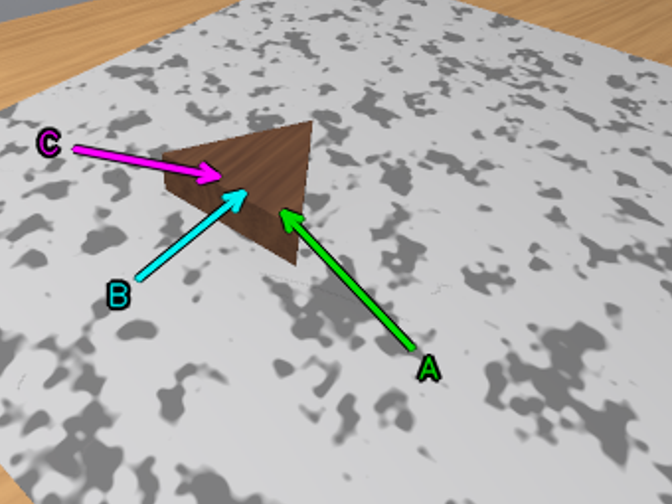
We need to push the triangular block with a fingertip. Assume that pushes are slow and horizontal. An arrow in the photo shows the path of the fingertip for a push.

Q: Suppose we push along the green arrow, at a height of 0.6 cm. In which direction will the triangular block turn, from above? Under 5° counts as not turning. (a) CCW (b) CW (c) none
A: b
